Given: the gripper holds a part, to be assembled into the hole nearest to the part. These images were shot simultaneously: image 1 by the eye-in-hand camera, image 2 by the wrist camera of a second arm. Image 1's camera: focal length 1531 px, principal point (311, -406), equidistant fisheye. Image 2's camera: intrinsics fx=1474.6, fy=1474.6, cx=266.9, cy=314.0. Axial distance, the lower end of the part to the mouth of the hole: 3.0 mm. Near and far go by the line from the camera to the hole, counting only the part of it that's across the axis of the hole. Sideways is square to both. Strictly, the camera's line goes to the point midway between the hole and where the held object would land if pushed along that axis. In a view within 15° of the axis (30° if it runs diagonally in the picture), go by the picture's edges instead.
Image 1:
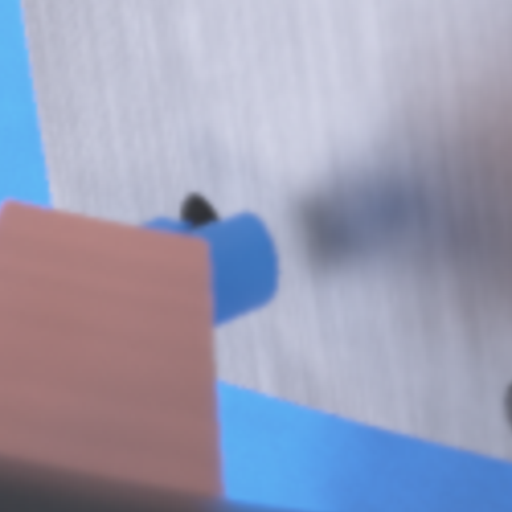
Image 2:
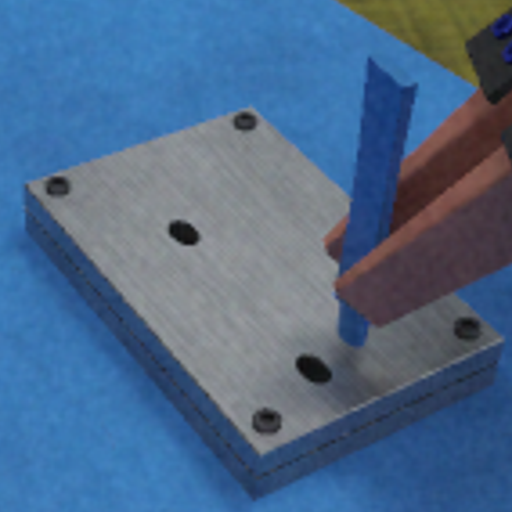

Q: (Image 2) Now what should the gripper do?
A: Turn the part 3° counterclockwise, as seen from its back end. Shift the part 6 mm left and 8 mm toward the camera. Then guide it straight in.

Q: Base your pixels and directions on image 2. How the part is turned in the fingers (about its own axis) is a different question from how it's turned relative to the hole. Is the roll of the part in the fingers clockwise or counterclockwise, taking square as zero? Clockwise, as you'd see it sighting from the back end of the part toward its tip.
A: Counterclockwise
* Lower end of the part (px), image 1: (257, 257)
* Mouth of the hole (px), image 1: (204, 244)
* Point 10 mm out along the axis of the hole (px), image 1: (104, 282)
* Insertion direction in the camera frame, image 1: [0.71, -0.02, 0.71]
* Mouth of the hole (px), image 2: (313, 369)
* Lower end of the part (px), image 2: (350, 335)
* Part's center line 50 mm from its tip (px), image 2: (383, 128)
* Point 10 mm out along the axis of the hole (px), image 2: (318, 332)
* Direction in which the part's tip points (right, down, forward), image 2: [-0.07, 0.73, 0.68]
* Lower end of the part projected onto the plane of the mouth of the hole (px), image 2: (349, 346)
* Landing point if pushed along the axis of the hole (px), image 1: (287, 245)

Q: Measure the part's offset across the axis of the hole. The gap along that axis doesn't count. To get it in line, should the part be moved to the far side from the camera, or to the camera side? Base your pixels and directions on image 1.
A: To the far side from the camera, 10 mm.
